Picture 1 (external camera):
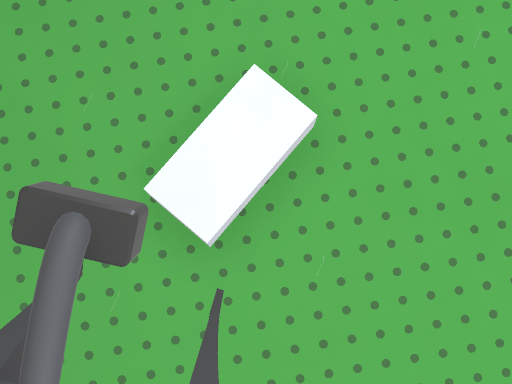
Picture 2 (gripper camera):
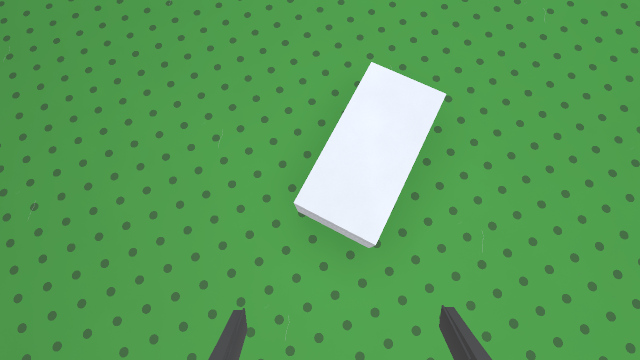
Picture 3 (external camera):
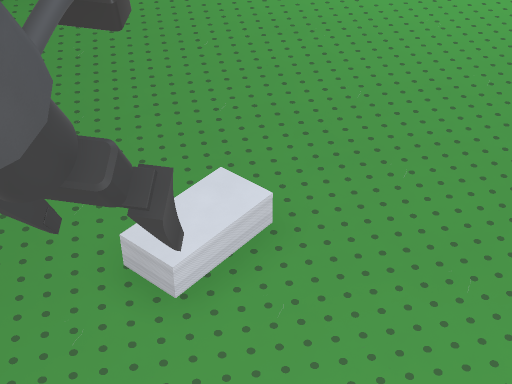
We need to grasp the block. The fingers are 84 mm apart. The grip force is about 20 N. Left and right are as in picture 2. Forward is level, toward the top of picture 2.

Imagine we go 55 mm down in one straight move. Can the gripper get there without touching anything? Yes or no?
Yes
